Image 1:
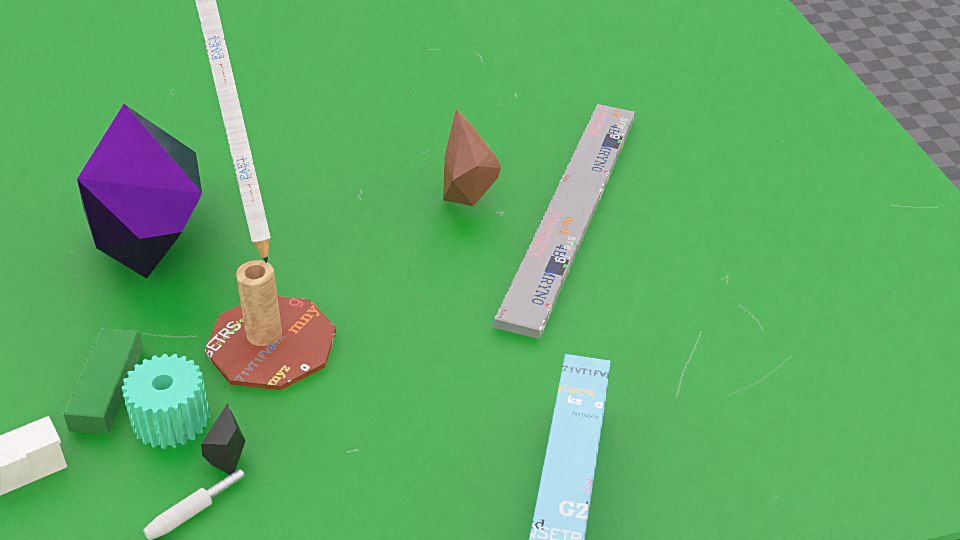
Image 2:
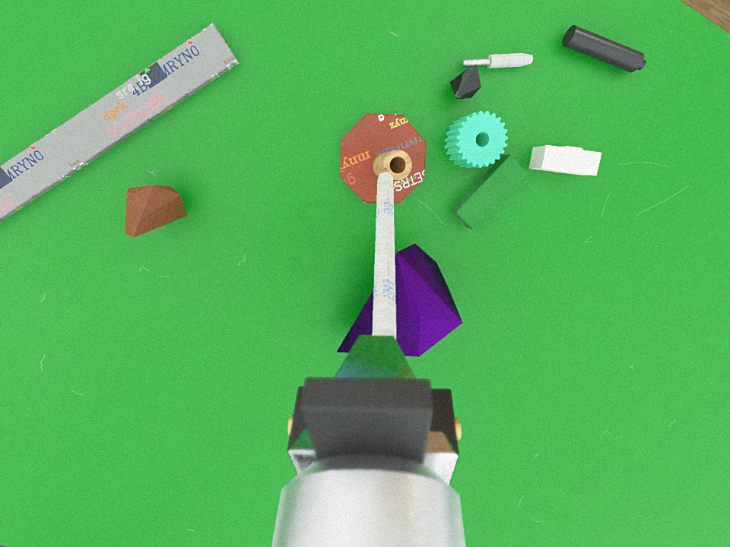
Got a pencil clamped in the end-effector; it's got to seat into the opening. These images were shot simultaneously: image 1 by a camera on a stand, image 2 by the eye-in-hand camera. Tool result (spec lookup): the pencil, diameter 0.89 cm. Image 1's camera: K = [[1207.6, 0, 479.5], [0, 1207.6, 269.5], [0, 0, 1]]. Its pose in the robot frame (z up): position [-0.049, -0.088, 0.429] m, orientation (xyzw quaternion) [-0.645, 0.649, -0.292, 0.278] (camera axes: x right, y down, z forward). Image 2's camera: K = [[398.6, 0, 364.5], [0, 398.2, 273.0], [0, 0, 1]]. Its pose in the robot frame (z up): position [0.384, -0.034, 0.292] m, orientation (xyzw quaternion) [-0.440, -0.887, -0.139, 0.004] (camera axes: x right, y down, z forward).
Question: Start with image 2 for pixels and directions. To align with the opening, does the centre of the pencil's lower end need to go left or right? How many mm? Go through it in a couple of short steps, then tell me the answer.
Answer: Leading end at x=385, y=168, opening at x=397, y=165
Gap along the axis ≈ 0.4 mm
Pushed straight in, it lands at x=385, y=168
Its miss has a component of 12.5 px left
Scale that way ≈ 1.73 px/mm
Offset = 12.5 / 1.73 = 7.2 mm
=> Right, 7.2 mm
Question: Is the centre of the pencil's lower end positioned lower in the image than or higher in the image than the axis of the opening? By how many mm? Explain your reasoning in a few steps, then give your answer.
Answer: Leading end at x=385, y=168, opening at x=397, y=165
Gap along the axis ≈ 0.4 mm
Pushed straight in, it lands at x=385, y=168
Its miss has a component of 3.4 px toward the bottom of the picture
Scale that way ≈ 1.82 px/mm
Offset = 3.4 / 1.82 = 1.9 mm
=> Lower, 1.9 mm
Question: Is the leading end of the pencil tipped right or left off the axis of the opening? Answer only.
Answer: Right
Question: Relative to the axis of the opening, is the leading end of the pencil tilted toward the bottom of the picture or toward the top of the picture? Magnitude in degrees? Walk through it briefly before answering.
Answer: Leading end at x=385, y=168
50 mm back along its center line: x=384, y=222
If it were straight, that would be at x=405, y=167
The difference has a component of 55.6 px toward the bottom of the picture
At about 2.2 px/mm, that's 55.6 / 2.2 = 25.3 mm
Its back end leans asin(25.3 / 50) = 30° that way, so its leading end points toward the top of the picture
=> Up, 30°
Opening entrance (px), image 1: x=254, y=272
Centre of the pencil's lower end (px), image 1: x=266, y=262
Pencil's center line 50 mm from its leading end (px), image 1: x=241, y=154
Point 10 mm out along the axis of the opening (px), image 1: x=252, y=255
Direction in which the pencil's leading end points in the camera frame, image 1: [0.19, 0.96, 0.22]
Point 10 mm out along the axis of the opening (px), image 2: x=401, y=164
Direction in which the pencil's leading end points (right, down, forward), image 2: [0.04, -0.70, 0.71]
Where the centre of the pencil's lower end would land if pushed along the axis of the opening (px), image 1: x=266, y=263
